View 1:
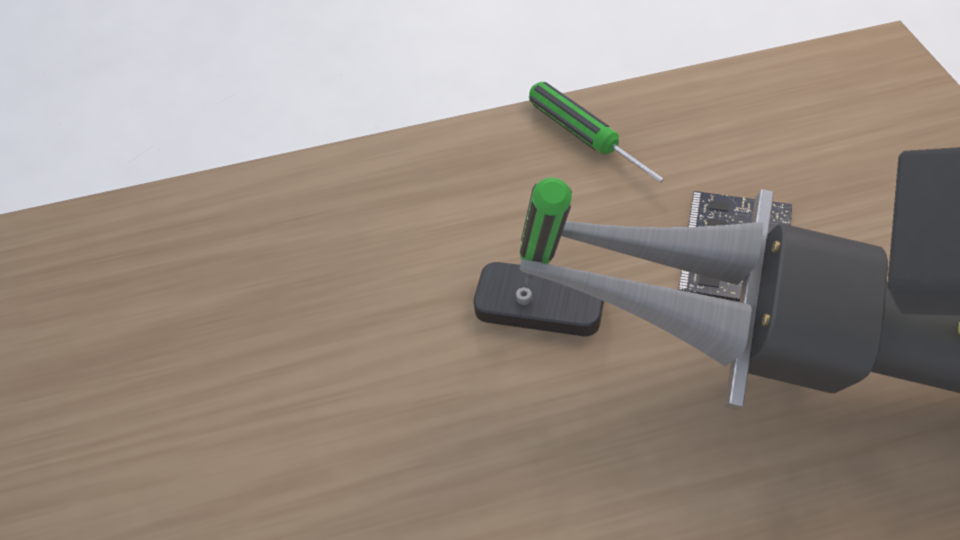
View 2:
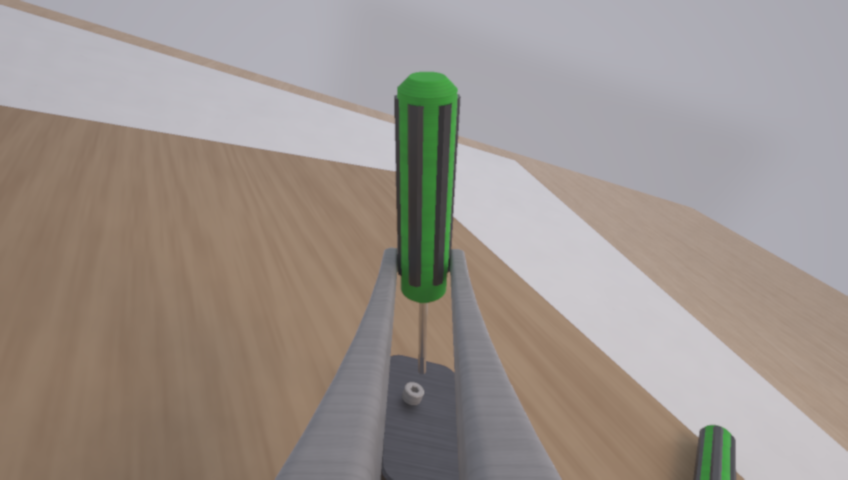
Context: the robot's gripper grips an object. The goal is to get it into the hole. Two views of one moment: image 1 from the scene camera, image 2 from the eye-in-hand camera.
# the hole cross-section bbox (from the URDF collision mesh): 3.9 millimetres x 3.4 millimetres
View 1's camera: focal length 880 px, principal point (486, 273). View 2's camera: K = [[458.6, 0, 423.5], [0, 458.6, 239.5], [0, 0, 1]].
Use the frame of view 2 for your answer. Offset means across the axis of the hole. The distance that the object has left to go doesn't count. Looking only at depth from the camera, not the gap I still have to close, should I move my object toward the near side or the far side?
Toward the far side.
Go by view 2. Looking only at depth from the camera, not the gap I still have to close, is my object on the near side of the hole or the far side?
It's on the near side.
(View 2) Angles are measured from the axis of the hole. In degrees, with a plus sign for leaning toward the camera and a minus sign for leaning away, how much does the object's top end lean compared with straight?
+15°
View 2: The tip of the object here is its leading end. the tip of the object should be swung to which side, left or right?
left
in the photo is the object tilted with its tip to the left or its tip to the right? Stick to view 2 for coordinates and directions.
right
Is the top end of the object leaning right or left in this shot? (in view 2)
Left.
